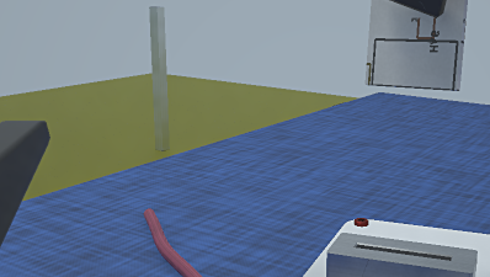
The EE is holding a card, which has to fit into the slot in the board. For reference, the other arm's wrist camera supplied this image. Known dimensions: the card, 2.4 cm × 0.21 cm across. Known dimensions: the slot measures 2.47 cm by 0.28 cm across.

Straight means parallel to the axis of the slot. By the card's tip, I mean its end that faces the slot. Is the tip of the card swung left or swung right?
It's swung left.
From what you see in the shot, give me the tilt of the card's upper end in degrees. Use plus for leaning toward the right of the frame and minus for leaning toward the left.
2°
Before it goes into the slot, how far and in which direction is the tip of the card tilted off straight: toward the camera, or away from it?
10° toward the camera
